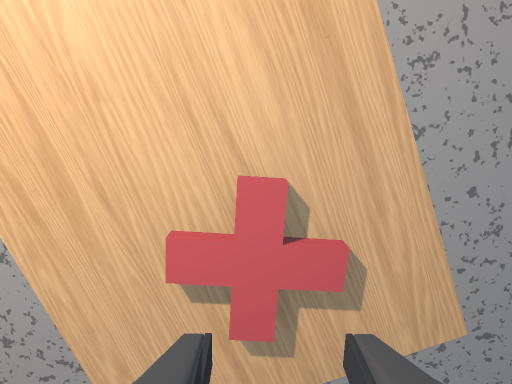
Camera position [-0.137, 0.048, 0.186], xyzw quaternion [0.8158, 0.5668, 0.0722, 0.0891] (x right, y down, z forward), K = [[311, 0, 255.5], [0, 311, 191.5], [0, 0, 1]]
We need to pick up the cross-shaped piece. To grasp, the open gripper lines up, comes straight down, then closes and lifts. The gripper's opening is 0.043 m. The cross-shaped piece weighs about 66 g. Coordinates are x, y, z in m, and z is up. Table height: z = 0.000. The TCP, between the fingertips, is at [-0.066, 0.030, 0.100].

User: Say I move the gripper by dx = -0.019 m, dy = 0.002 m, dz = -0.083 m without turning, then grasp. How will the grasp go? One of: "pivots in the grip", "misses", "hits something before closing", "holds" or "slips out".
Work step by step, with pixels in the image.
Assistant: Open fingertips: [219, 217] and [294, 217]
Their height above the table: 0.017 m
Way in: clear.
Between the pads: nothing. They close 0.003 m short of it.
Answer: misses

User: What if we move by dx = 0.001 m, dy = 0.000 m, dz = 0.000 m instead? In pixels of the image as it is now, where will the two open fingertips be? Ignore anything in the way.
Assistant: [213, 351] and [344, 351]

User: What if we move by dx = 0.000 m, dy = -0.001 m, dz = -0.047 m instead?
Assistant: [222, 277] and [313, 278]

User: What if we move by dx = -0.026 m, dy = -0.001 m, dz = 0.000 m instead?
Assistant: [178, 282] and [317, 283]

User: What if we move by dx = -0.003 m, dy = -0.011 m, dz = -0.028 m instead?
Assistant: [192, 302] and [297, 302]

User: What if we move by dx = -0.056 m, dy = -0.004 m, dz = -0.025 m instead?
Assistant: [151, 179] and [269, 180]
